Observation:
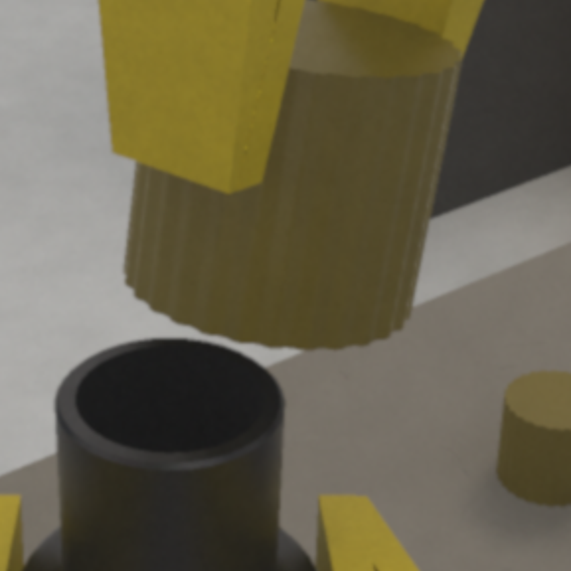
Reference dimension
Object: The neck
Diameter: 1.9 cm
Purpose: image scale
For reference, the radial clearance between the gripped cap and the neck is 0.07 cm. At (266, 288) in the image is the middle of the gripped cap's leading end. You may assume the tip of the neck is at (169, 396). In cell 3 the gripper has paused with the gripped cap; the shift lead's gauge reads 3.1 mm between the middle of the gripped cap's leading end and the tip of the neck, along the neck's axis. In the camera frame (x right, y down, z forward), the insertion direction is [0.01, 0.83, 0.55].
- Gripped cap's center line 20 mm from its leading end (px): (302, 64)
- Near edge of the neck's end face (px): (165, 466)
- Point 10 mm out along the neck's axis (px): (169, 292)
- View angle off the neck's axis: 56 degrees
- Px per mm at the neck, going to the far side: 6.9
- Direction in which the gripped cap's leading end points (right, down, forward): [-0.11, 0.90, 0.43]
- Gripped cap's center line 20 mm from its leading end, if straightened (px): (275, 74)
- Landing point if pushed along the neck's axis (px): (265, 318)

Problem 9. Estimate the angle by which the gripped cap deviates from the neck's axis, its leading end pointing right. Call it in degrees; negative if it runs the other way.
-7

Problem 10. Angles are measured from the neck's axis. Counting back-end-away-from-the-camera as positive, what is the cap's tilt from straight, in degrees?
8 degrees

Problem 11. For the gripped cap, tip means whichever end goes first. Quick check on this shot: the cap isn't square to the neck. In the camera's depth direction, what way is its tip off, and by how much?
Toward the camera, 8°

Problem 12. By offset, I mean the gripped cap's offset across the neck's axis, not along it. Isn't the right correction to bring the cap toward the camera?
Yes

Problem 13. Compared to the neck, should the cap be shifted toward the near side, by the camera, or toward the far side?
Toward the near side, 13 mm.
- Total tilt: 10 degrees
